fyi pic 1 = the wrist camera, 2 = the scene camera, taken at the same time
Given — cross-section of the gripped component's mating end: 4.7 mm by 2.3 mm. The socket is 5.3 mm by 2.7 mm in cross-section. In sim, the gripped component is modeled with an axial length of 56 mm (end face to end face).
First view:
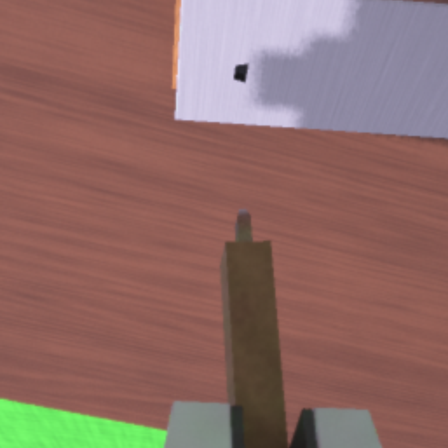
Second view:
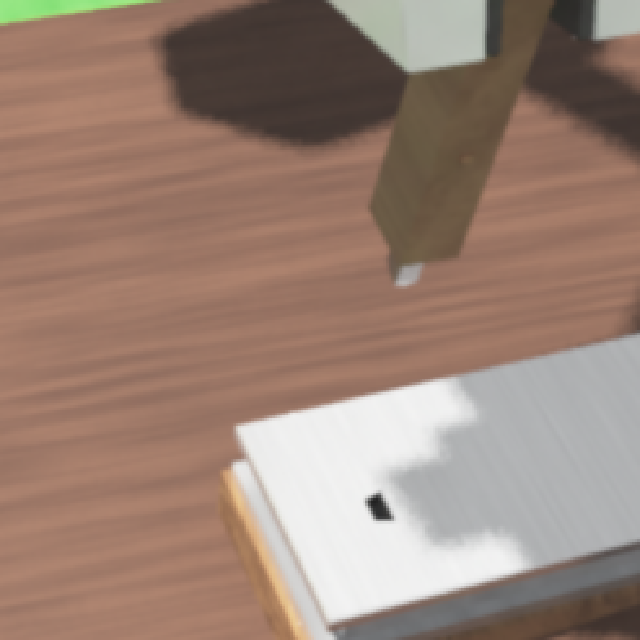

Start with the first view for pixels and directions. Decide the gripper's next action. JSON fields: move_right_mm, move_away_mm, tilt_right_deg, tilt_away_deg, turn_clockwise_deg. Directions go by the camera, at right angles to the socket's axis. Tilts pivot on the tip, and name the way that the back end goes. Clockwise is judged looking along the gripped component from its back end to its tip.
{"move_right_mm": -0.1, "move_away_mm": 4.6, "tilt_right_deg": -3, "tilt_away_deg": -6, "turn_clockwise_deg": 0}
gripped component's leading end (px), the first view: [241, 212]
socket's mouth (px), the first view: [240, 72]
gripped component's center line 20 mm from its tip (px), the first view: [248, 317]
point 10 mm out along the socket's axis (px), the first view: [240, 109]
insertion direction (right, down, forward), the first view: [0.02, -0.91, 0.42]
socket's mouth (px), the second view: [378, 508]
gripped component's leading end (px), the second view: [397, 279]
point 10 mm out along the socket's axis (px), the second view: [387, 459]
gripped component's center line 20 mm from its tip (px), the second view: [437, 161]
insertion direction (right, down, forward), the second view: [-0.09, 0.69, 0.72]
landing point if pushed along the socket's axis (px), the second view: [361, 483]
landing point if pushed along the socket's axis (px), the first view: [241, 54]
